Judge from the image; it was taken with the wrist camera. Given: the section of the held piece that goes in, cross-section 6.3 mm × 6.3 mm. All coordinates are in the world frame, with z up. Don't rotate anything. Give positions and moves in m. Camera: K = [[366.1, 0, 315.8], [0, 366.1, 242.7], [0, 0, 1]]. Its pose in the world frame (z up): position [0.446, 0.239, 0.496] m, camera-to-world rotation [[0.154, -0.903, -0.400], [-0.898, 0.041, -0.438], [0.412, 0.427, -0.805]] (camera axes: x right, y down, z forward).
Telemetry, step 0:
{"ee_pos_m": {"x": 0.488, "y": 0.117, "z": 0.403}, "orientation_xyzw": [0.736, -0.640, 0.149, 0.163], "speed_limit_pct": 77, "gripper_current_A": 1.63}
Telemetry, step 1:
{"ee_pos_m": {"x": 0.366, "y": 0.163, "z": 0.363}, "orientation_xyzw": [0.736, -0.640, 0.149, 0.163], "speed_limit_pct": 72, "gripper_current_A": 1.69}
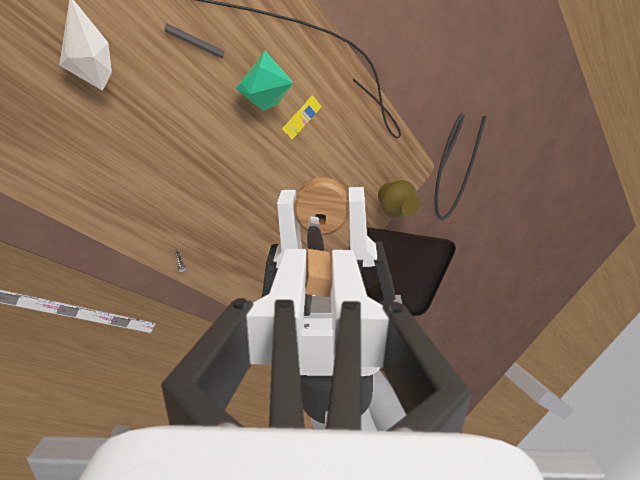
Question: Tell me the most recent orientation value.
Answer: [0.736, -0.640, 0.149, 0.163]

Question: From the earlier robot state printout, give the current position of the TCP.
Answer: {"x": 0.366, "y": 0.163, "z": 0.363}

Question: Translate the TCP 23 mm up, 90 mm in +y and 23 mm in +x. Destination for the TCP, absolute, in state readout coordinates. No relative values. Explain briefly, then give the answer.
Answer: Now at {"x": 0.366, "y": 0.163, "z": 0.363}
Move by {"x": 0.023, "y": 0.090, "z": 0.023}
x: 0.366 + 0.023 = 0.389
y: 0.163 + 0.090 = 0.253
z: 0.363 + 0.023 = 0.386
Answer: {"x": 0.389, "y": 0.253, "z": 0.386}

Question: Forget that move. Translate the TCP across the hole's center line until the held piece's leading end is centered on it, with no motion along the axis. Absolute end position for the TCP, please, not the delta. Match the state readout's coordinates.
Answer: {"x": 0.365, "y": 0.159, "z": 0.365}

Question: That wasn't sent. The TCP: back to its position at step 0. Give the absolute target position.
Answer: {"x": 0.488, "y": 0.117, "z": 0.403}
